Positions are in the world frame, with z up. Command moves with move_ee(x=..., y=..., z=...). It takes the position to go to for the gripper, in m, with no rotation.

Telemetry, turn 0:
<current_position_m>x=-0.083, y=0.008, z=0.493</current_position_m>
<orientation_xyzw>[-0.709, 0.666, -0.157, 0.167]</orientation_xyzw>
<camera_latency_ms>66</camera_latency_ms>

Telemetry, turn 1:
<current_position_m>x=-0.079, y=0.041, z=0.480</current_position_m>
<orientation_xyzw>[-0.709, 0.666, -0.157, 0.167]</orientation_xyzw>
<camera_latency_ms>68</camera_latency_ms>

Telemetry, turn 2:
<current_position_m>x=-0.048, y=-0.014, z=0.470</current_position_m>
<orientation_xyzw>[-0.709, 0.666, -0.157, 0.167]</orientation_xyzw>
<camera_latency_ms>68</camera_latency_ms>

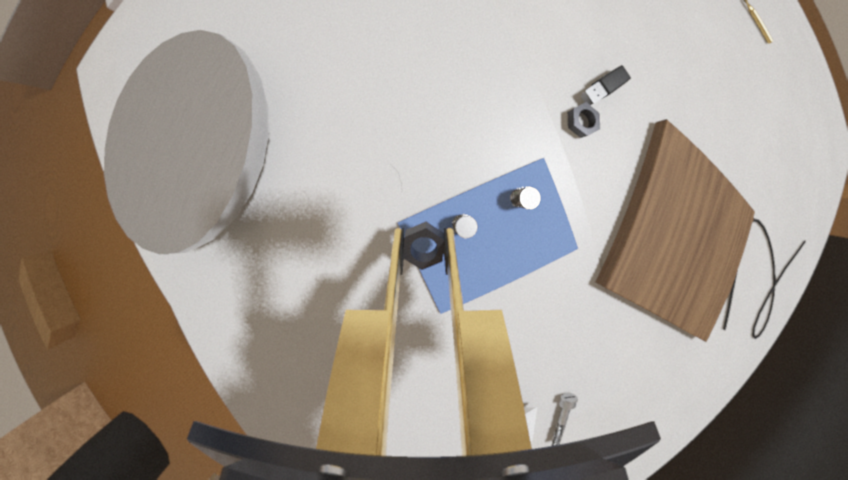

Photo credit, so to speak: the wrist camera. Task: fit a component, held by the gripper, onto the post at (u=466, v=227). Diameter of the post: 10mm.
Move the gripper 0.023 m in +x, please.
move_ee(x=-0.025, y=-0.014, z=0.470)
